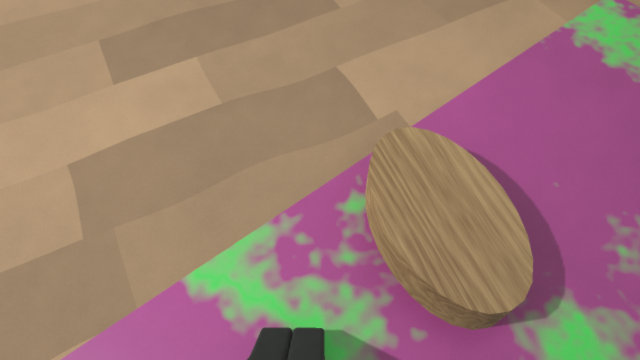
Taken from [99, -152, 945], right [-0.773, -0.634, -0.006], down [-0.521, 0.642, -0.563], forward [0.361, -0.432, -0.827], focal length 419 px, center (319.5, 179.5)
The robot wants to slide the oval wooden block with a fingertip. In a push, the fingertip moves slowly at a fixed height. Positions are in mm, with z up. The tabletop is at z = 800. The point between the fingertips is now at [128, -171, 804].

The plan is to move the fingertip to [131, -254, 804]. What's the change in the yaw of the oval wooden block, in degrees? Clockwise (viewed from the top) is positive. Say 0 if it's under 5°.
40

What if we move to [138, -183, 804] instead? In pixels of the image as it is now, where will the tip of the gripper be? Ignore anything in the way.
[292, 295]
